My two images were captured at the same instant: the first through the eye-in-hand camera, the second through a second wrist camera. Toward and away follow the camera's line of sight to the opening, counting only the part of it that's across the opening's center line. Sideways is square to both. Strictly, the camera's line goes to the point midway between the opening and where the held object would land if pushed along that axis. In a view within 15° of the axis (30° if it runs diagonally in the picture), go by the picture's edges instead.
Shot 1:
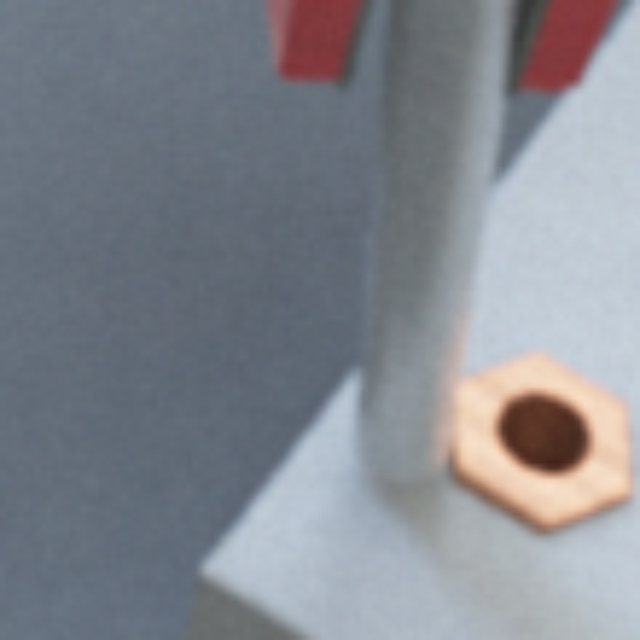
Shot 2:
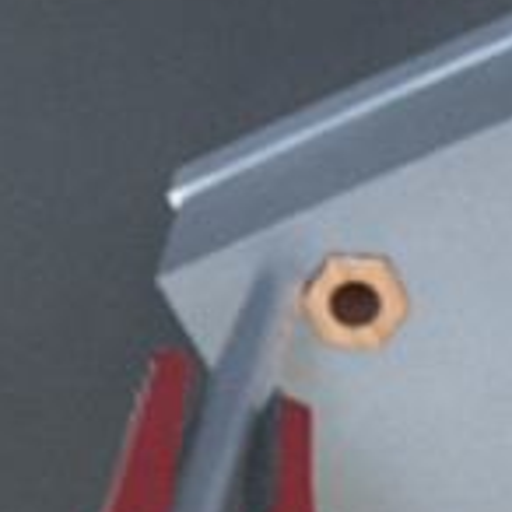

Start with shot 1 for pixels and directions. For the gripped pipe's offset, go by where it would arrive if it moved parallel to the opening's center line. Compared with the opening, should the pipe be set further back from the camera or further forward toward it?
Further back
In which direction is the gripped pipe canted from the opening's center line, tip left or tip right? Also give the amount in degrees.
right, 5°
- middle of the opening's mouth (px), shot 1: (544, 433)
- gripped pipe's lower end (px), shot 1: (401, 440)
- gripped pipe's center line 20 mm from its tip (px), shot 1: (424, 257)
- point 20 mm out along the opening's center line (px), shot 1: (614, 254)
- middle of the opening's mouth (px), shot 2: (354, 304)
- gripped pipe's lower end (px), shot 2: (279, 279)
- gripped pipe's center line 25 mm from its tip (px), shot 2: (247, 363)
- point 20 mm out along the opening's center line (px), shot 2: (353, 379)
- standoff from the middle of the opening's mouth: 0.000 m
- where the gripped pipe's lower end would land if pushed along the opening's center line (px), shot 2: (279, 278)
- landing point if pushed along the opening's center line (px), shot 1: (400, 444)
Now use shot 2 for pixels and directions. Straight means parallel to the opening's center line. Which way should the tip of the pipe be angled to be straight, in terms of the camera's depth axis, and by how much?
Toward the camera, 3°
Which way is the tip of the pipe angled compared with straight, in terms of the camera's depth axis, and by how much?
Away from the camera, 3°
